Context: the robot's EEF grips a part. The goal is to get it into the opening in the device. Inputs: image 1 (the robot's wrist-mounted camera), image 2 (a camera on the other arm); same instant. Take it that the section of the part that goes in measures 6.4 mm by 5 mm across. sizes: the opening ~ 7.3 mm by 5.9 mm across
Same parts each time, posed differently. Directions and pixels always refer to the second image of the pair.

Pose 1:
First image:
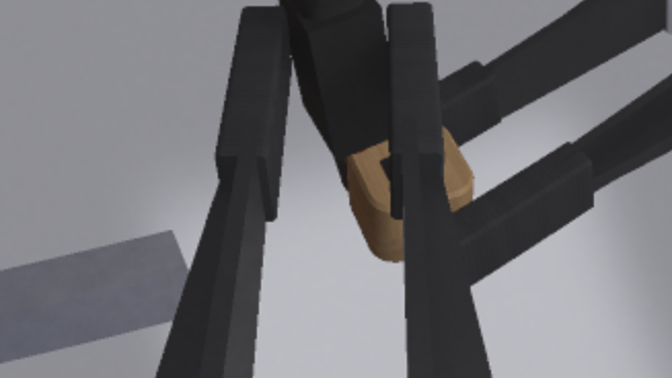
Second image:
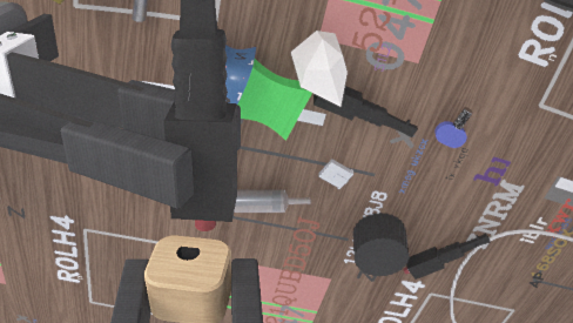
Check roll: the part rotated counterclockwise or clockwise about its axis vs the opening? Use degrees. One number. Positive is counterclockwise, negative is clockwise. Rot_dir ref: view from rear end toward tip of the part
5
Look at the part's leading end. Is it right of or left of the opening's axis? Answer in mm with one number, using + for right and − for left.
5.9
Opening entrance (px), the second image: [188, 252]
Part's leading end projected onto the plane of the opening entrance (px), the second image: [206, 239]
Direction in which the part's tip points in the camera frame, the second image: [0.01, 0.76, 0.65]
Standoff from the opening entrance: 5.5 mm

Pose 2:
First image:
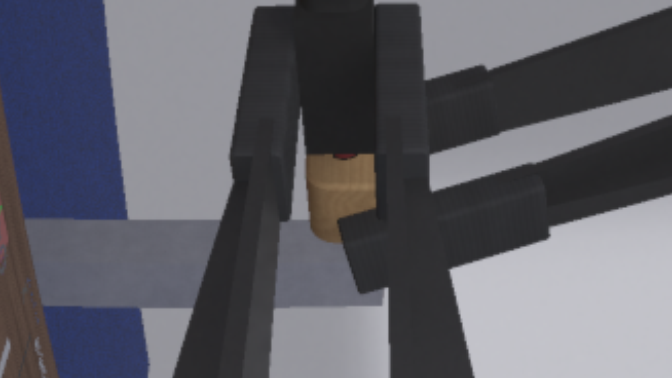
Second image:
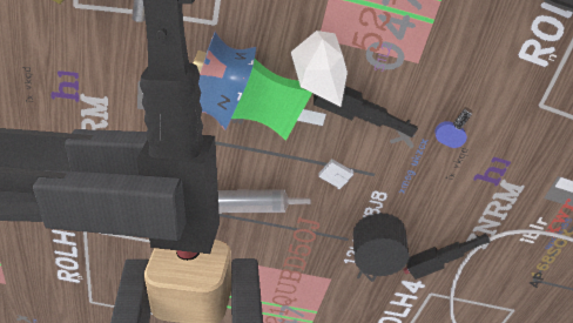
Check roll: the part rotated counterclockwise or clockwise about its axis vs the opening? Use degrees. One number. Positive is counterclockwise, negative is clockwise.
0
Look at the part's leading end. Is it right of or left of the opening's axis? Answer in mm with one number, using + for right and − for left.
-0.2
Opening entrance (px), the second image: [188, 252]
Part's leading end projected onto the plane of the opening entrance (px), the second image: [187, 252]
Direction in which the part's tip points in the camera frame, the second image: [0.04, 0.69, 0.72]
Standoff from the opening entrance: 0.2 mm

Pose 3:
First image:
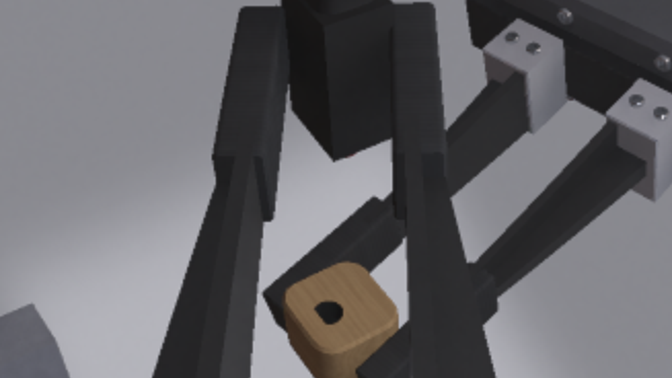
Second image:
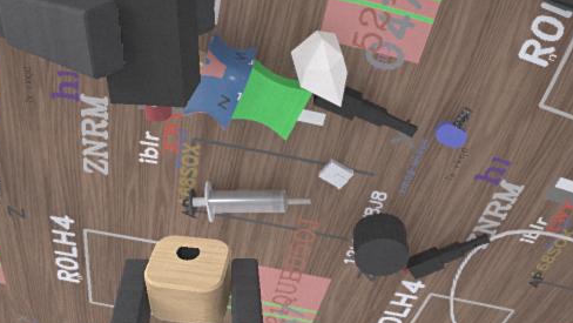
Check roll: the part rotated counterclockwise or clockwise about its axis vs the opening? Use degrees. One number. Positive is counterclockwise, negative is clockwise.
-2
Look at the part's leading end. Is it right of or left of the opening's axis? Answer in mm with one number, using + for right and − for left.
-3.8
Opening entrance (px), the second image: [188, 252]
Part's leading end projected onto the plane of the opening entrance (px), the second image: [177, 265]
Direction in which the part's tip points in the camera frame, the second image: [0.03, 0.68, 0.73]
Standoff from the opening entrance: 50.8 mm

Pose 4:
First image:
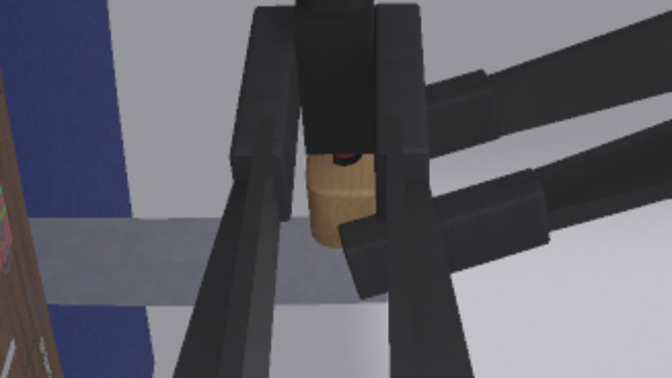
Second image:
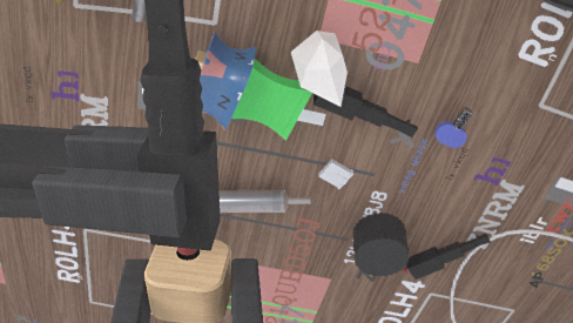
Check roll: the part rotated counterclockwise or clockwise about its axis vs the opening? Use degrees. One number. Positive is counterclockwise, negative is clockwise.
0
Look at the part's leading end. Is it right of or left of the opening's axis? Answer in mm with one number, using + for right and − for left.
0.0
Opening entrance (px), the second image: [188, 252]
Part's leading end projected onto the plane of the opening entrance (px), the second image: [188, 252]
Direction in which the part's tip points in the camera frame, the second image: [0.03, 0.68, 0.73]
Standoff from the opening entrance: 1.6 mm

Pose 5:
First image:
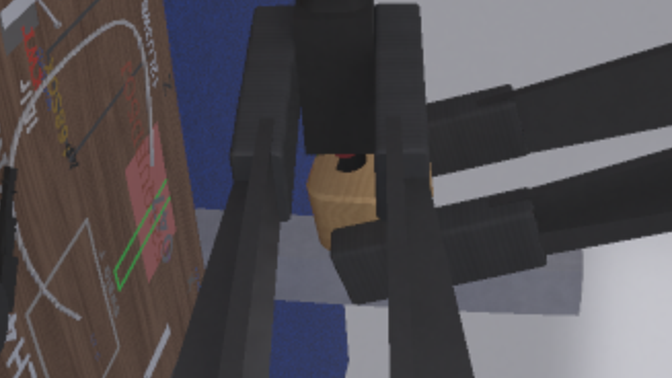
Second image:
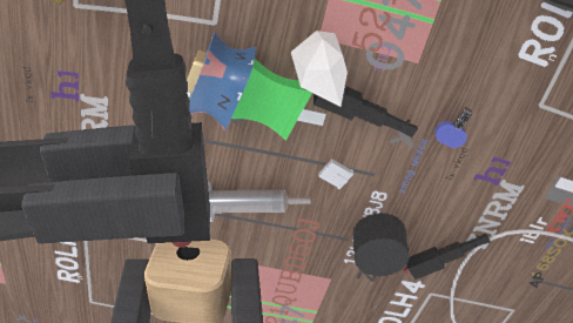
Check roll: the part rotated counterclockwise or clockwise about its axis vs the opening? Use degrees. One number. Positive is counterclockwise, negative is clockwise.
12
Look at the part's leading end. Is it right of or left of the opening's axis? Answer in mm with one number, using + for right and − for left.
-1.5
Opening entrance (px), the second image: [188, 252]
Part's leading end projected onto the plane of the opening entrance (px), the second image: [183, 251]
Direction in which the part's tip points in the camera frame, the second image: [0.06, 0.61, 0.79]
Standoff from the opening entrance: 4.8 mm
